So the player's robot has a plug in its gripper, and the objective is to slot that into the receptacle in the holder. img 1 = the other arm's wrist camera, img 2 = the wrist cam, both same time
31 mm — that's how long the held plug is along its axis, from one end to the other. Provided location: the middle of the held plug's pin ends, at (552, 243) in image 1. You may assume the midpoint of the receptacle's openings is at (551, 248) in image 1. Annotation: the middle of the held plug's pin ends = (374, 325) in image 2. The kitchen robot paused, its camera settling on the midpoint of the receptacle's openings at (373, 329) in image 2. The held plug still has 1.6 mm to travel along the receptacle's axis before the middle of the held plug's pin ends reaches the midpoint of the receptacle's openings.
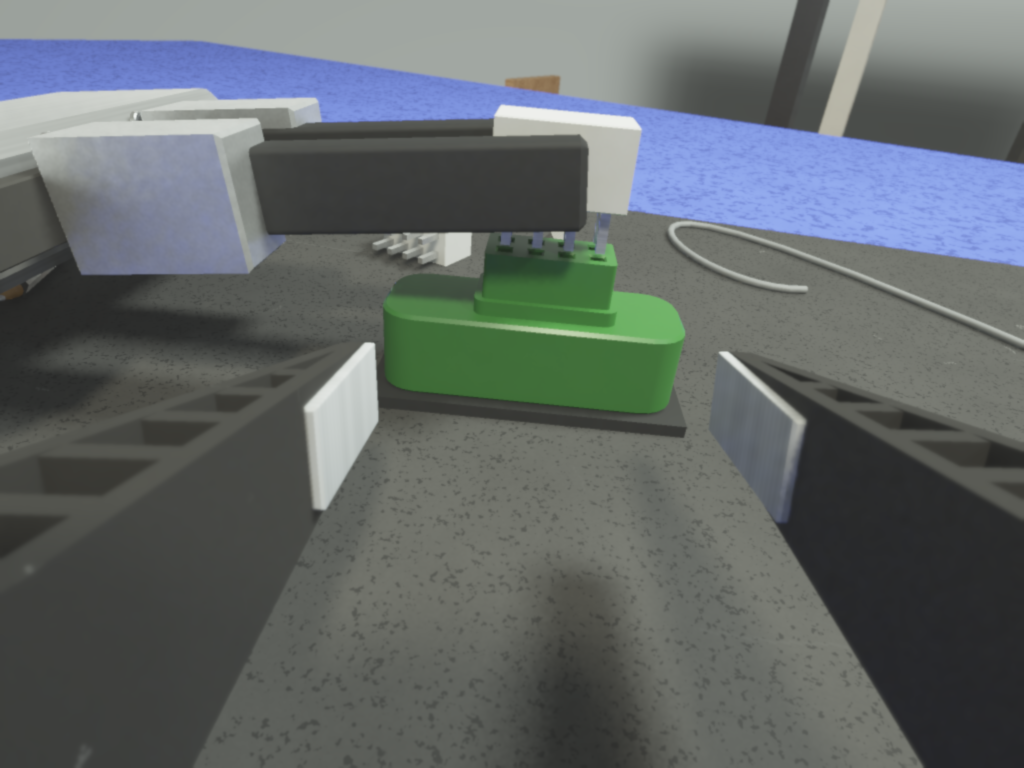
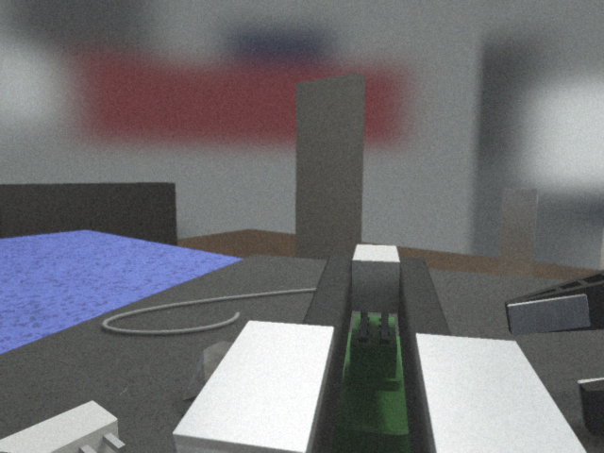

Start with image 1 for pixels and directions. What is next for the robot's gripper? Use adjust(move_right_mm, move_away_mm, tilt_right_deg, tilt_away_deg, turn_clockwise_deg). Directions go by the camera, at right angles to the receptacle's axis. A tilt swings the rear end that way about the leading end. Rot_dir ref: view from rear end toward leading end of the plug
adjust(-0.2, 0.1, 0, 0, 0)
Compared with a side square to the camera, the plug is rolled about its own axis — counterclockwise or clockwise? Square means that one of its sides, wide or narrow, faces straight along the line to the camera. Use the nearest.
counterclockwise
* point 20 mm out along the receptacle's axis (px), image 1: (560, 169)
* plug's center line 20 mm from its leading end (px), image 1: (562, 163)
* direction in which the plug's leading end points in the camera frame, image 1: [-0.08, 0.86, 0.51]
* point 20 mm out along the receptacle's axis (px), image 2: (375, 281)
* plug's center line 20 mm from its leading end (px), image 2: (375, 277)
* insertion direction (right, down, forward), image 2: [0.00, 0.99, 0.12]
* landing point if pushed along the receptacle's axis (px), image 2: (374, 328)
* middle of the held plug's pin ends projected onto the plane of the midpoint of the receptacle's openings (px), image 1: (552, 248)
